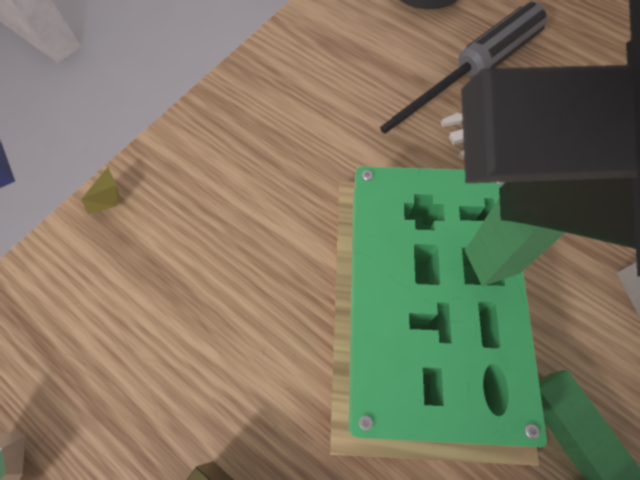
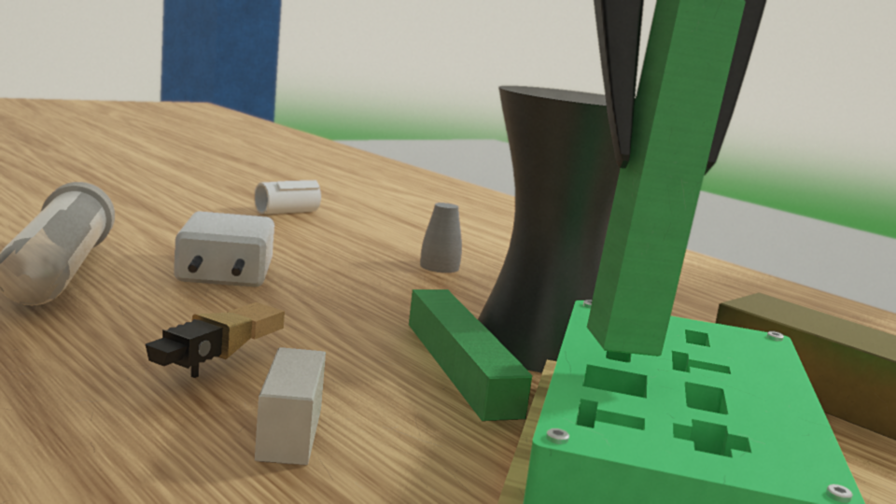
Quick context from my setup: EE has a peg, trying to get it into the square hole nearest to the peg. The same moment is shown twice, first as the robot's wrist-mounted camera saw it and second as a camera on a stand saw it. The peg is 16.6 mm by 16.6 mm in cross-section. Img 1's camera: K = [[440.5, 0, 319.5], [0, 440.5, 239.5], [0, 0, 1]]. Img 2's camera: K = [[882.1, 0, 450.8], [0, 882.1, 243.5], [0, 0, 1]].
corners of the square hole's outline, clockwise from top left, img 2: [586, 364], [647, 375], [646, 398], [582, 386]
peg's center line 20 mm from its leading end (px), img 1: [506, 244]
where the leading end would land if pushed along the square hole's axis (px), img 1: [483, 270]
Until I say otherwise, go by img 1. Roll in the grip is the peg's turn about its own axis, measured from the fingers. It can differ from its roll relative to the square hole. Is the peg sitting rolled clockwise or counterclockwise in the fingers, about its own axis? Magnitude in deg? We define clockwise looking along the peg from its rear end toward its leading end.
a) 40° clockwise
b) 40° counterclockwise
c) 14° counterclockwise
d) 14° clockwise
c
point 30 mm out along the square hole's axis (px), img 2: [633, 278]
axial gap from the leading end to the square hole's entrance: 10.6 mm
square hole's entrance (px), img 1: [483, 266]
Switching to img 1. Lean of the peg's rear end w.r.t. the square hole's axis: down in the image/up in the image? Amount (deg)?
0°
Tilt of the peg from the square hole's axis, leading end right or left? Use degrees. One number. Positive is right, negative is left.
3
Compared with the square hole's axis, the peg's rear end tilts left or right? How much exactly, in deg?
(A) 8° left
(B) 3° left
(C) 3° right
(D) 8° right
B
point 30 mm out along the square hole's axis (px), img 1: [508, 239]
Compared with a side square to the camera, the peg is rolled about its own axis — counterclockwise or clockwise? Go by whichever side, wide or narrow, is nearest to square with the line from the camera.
clockwise
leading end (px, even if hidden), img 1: [491, 262]
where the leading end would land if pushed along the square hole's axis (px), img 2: [616, 378]
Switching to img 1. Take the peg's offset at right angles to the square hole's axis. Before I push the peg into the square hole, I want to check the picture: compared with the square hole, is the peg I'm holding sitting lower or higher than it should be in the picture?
lower
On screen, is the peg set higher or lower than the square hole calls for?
lower
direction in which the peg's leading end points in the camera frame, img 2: [-0.16, 0.96, 0.25]
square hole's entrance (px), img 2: [615, 380]
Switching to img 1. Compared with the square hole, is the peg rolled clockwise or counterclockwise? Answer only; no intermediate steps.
counterclockwise
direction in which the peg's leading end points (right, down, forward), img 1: [0.06, 0.39, 0.92]
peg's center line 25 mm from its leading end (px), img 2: [641, 258]
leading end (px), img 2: [622, 342]
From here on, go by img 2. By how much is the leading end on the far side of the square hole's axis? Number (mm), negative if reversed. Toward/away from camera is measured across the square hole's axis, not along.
2.1
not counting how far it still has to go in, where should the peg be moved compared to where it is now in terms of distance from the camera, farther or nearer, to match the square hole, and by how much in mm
nearer, 2.1 mm
